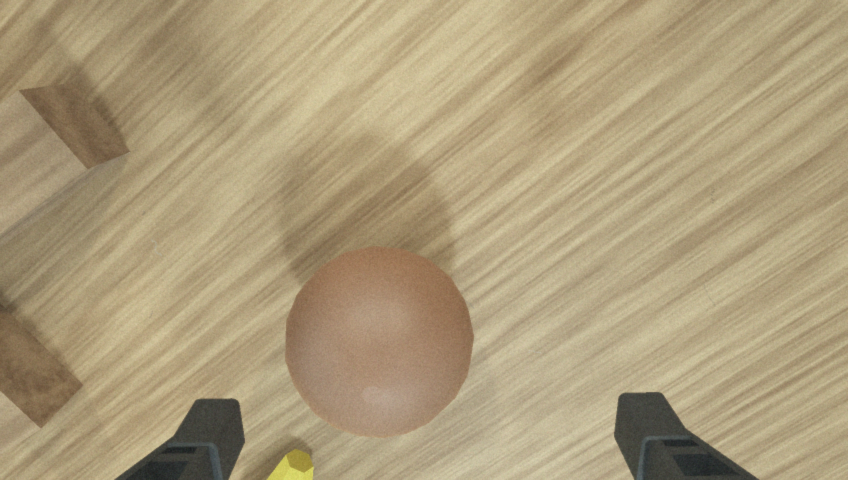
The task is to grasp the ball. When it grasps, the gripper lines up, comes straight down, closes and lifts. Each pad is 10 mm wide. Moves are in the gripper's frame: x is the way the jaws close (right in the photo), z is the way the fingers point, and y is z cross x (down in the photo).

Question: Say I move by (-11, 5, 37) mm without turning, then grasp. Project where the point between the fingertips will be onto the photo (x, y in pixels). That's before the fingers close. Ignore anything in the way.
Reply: (390, 350)

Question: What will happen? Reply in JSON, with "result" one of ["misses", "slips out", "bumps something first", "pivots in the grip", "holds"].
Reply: {"result": "holds"}

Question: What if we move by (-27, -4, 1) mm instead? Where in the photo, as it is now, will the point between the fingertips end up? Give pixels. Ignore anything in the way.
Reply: (305, 399)

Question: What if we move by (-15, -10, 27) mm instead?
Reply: (369, 320)

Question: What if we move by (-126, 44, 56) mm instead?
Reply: (60, 428)

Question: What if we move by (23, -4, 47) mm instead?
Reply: (503, 304)

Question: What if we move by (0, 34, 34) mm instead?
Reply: (429, 440)
